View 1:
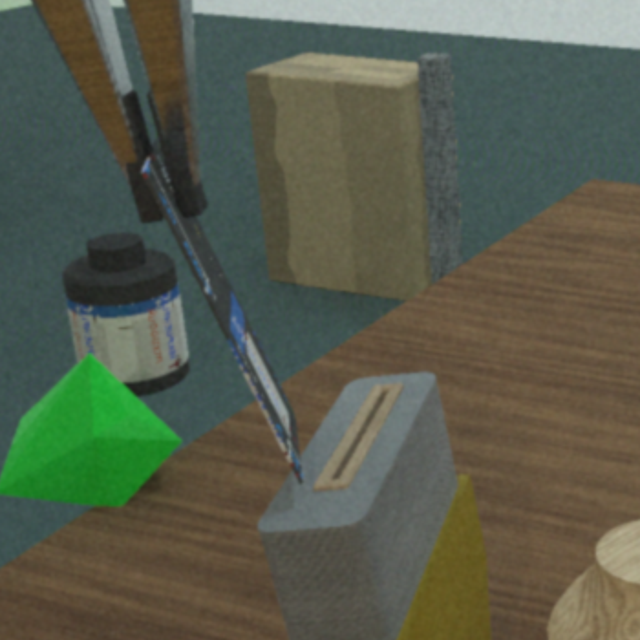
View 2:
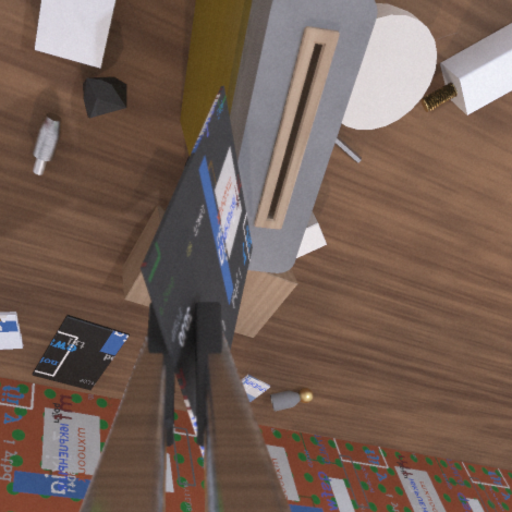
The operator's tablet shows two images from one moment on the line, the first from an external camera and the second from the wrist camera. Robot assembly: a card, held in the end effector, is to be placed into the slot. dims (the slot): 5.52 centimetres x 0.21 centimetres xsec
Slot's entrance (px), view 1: [361, 430]
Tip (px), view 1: [297, 447]
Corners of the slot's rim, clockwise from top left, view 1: [381, 389], [388, 388], [337, 477], [329, 478]
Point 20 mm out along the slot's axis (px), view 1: [345, 365]
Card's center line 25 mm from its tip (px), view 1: [257, 367]
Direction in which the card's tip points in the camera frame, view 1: [0.32, 0.87, 0.37]
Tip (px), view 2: [238, 174]
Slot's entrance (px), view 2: [292, 141]
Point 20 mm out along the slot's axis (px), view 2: [301, 175]
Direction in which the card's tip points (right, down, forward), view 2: [0.21, -0.66, 0.72]
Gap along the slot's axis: 0.2 cm
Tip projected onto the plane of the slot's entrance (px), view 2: [237, 171]
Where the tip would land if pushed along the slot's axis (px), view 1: [299, 454]

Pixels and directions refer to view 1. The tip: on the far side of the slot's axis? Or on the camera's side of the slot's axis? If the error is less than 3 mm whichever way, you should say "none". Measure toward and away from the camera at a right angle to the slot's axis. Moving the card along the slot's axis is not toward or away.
Camera's side

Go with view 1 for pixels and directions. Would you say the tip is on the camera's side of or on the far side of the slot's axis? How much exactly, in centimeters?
0.6 cm to the camera's side

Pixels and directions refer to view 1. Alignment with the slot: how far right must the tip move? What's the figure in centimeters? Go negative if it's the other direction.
+1.7

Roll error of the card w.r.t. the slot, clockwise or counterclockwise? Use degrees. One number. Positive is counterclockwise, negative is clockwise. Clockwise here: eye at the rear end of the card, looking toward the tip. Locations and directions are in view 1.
+21

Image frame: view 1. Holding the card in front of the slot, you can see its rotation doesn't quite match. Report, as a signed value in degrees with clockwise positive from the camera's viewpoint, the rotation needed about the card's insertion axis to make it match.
+21 degrees

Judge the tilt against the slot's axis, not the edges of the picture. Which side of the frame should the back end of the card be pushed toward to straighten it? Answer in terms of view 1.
Right

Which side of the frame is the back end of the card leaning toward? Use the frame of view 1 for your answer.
Left

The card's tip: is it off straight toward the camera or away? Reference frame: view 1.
Toward, by 4°.

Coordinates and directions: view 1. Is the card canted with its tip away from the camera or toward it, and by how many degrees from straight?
Tip toward the camera, 4°

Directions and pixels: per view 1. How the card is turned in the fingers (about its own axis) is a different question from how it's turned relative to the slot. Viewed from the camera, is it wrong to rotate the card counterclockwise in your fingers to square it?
Yes

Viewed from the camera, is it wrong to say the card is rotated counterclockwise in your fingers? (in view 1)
No

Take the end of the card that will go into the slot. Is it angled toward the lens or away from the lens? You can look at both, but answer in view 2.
Away from the lens

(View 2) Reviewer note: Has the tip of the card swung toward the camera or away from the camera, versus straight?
The tip has swung 4° away from the camera.
